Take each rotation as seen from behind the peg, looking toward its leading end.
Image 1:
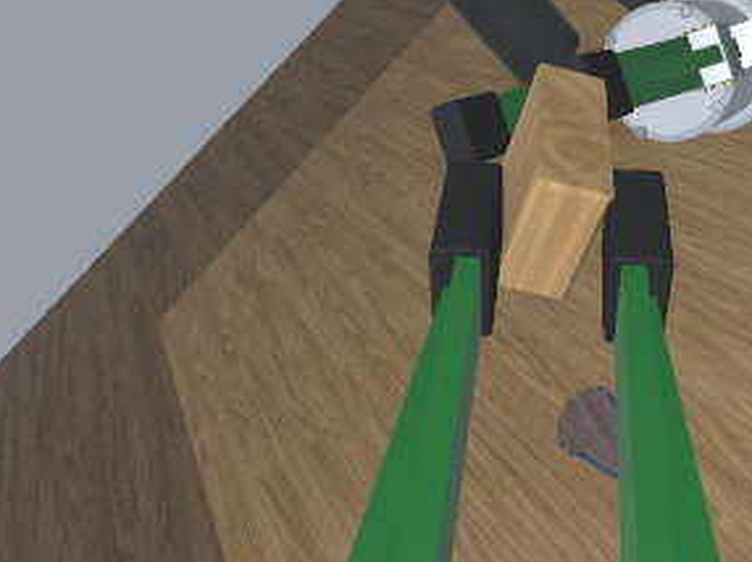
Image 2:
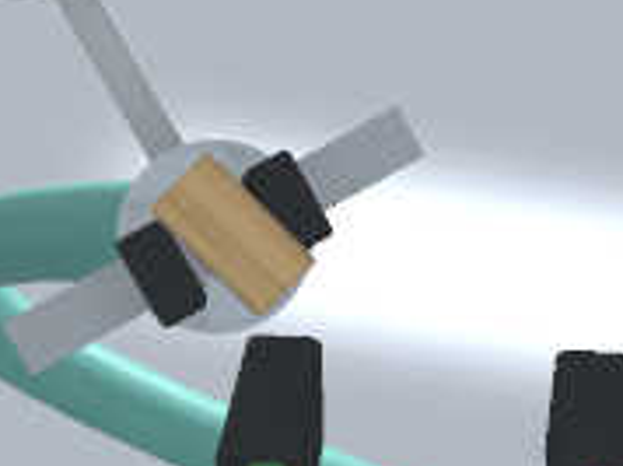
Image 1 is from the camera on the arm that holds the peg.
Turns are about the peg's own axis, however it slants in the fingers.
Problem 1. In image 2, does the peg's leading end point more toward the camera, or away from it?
toward
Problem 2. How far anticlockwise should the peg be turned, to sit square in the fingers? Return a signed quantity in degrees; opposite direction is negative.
15.7
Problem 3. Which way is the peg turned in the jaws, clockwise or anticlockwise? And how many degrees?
15.7° clockwise
